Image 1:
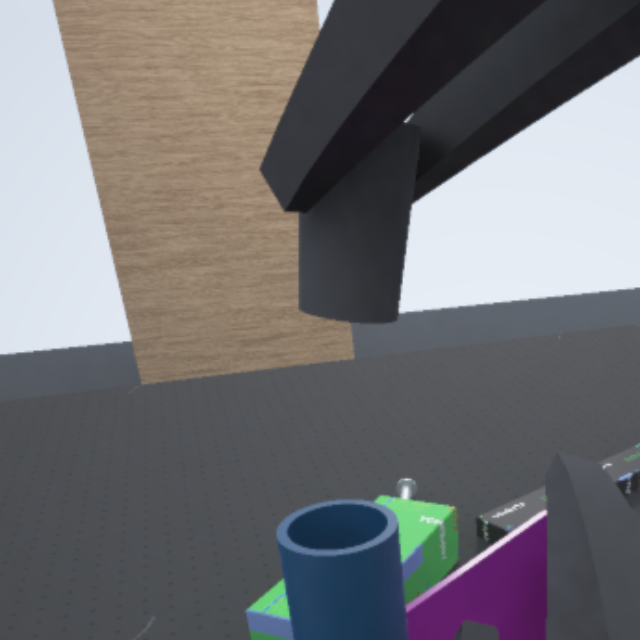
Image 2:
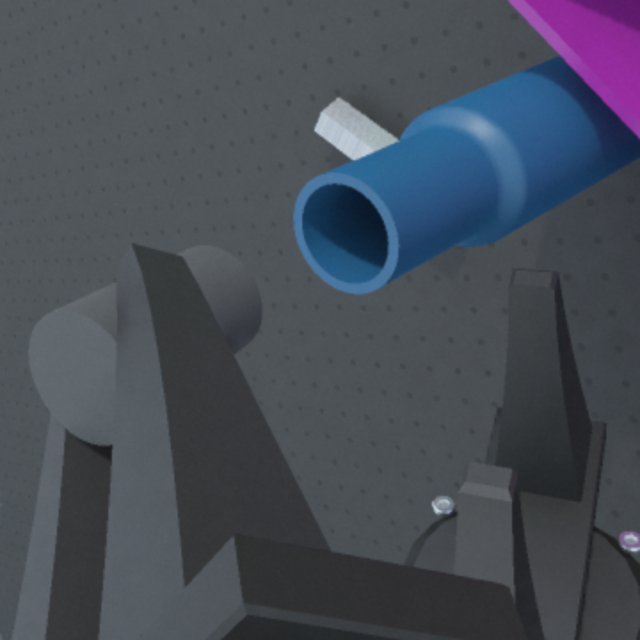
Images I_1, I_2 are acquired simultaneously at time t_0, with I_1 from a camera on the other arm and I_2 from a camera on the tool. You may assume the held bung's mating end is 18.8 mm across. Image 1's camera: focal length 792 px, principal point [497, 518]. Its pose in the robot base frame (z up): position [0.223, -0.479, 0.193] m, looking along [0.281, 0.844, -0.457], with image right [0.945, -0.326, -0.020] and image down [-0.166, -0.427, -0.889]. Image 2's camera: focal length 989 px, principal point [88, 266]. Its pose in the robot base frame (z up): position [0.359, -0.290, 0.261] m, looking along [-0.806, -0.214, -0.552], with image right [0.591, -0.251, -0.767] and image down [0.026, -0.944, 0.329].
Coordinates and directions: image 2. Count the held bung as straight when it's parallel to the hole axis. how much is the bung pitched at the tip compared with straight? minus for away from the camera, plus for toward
-9°
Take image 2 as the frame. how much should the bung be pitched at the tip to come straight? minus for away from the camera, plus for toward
+9°
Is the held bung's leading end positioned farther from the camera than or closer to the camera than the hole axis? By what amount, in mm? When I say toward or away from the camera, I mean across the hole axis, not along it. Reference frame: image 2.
closer, 7 mm
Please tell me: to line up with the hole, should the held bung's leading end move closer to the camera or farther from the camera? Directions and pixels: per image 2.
farther
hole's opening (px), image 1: [337, 525]
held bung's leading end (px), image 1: [348, 312]
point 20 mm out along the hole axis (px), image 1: [325, 431]
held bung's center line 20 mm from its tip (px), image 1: [356, 194]
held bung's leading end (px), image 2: [214, 298]
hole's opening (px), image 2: [343, 234]
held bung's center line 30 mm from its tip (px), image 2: [90, 373]
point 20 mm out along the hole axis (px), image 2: [272, 269]
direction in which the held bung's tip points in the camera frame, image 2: [0.66, -0.32, 0.68]
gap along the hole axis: 41 mm
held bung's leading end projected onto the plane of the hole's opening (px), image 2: [371, 220]
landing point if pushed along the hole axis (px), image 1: [369, 514]
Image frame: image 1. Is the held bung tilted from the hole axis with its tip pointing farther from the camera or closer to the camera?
closer
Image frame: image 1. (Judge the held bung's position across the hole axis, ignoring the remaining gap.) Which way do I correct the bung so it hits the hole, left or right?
left
